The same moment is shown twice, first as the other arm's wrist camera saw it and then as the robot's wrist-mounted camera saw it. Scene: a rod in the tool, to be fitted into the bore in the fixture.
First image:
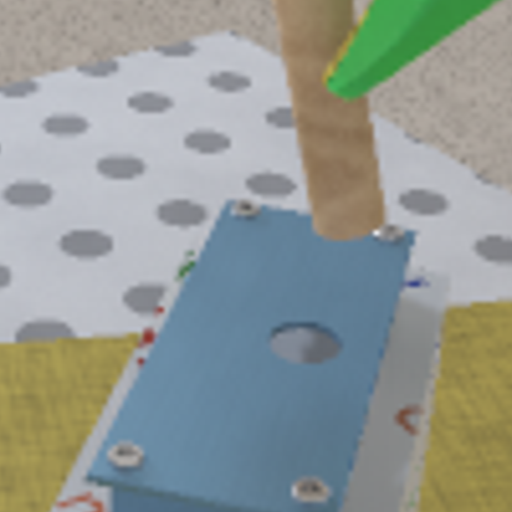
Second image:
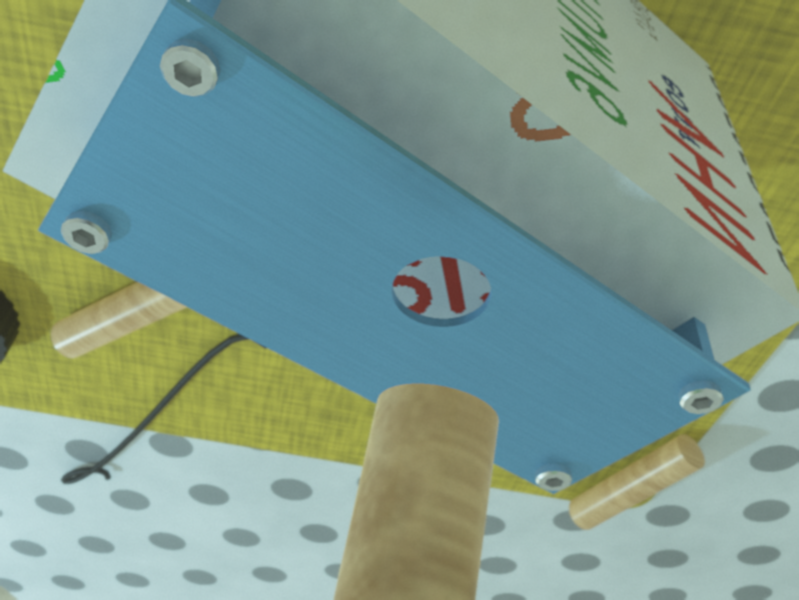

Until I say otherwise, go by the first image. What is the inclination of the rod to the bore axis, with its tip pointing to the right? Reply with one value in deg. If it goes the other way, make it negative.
+13

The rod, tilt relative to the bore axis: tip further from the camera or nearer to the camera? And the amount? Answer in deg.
0 degrees

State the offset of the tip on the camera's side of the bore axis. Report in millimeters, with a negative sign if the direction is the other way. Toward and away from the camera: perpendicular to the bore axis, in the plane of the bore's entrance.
-3.3

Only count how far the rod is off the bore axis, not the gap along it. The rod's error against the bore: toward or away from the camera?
Away
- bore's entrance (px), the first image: (305, 342)
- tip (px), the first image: (349, 220)
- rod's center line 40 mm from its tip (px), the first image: (316, 22)
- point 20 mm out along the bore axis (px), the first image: (312, 254)
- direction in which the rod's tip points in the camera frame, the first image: [0.13, 0.90, 0.42]
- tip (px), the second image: (437, 412)
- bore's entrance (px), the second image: (441, 293)
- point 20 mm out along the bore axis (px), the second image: (435, 406)
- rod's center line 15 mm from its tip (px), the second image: (414, 544)
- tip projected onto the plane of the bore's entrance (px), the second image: (444, 256)
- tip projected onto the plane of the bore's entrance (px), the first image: (338, 335)
